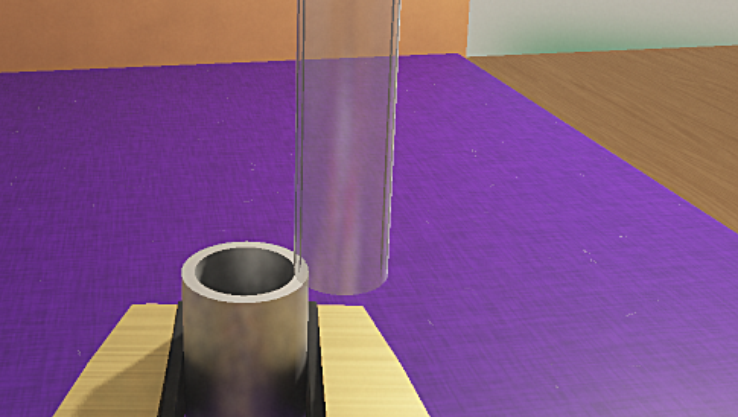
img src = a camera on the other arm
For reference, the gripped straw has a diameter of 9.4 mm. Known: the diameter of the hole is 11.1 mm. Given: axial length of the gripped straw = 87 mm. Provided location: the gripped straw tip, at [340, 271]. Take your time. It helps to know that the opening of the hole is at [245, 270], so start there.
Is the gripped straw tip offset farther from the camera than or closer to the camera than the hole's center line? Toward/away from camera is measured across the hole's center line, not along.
Closer
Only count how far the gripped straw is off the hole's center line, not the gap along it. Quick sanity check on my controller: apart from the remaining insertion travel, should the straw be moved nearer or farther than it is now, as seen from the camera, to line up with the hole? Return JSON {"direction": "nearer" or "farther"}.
{"direction": "farther"}
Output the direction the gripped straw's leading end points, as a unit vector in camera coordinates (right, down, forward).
[0.00, 0.95, 0.30]
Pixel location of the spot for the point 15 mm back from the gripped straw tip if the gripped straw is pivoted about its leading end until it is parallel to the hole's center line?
[344, 129]
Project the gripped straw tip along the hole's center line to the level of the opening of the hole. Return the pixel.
[339, 308]
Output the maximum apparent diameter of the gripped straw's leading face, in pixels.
94
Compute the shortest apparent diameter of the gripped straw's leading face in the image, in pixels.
45
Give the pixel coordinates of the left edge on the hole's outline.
[195, 269]
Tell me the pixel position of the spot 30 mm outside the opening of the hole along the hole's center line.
[243, 1]
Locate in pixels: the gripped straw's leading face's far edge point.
[338, 249]
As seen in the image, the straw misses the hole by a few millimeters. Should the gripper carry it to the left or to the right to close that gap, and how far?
To the left, 10.0 mm
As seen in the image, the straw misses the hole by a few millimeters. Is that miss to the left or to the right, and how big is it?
To the right, 10.0 mm
